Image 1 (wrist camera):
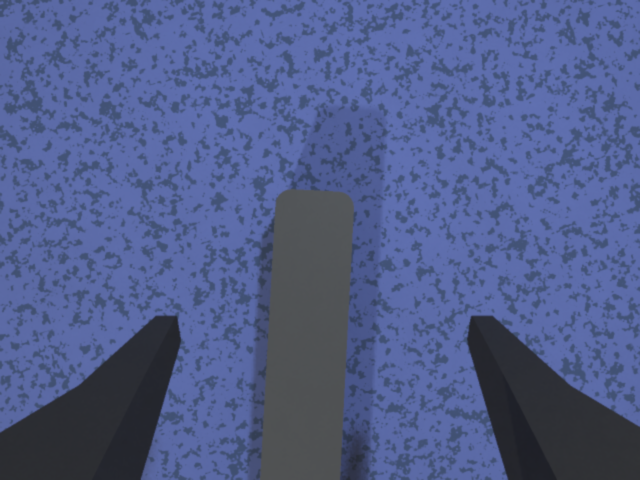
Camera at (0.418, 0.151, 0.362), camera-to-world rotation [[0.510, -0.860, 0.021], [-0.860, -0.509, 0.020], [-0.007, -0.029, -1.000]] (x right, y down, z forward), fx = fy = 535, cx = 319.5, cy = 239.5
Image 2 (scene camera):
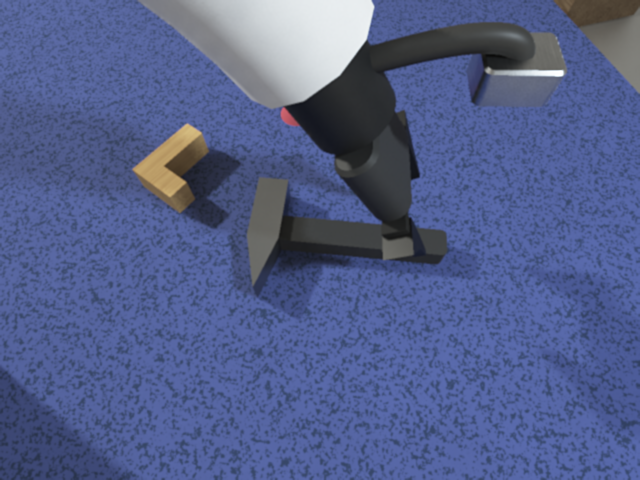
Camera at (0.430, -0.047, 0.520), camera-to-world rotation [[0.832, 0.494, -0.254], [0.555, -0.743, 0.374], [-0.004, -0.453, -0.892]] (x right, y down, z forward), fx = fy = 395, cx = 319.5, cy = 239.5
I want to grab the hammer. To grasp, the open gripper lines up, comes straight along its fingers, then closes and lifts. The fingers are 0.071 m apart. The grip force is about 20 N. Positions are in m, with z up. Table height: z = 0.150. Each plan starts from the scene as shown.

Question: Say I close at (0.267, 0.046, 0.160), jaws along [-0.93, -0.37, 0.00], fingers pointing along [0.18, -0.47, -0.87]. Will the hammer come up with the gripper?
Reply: No

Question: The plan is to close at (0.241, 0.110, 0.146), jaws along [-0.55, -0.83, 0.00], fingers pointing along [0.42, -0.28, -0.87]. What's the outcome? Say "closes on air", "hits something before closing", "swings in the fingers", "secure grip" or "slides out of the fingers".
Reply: hits something before closing
